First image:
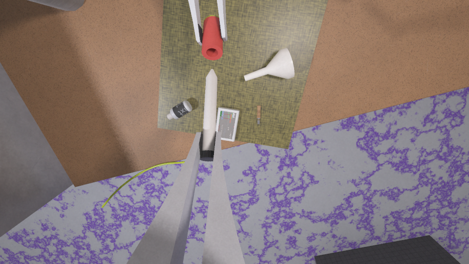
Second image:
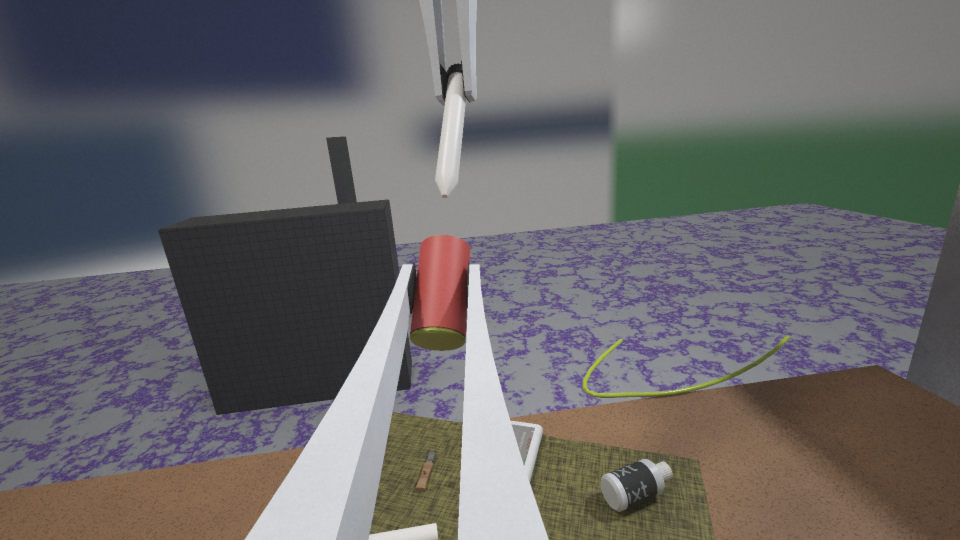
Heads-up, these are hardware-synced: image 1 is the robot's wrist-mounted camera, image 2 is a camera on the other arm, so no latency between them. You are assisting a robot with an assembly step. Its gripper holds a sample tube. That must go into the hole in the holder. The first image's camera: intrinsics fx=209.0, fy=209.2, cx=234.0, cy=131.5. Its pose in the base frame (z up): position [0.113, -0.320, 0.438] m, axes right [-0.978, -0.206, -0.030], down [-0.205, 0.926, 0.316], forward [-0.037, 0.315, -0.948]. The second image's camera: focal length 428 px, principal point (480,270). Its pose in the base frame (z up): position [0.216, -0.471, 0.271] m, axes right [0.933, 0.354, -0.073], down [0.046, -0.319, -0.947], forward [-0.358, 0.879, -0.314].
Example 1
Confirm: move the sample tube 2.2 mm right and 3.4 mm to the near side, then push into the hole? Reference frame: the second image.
No. That move goes the wrong way. Shift the sample tube 2.2 mm right and 3.4 mm to the far side. Then slide it straight in.
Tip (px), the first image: (212,69)
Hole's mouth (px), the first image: (212,52)
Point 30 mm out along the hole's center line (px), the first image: (211,78)
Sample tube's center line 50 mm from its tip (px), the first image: (209,121)
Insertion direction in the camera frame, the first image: [-0.01, -0.92, 0.40]
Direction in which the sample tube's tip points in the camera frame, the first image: [0.00, -0.93, 0.38]
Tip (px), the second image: (444,196)
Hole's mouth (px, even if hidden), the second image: (445,248)
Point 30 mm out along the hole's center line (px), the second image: (450,190)
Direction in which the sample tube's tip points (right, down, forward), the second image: [-0.05, 0.86, -0.51]
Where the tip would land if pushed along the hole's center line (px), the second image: (440,243)
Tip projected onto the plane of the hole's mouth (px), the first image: (212,49)
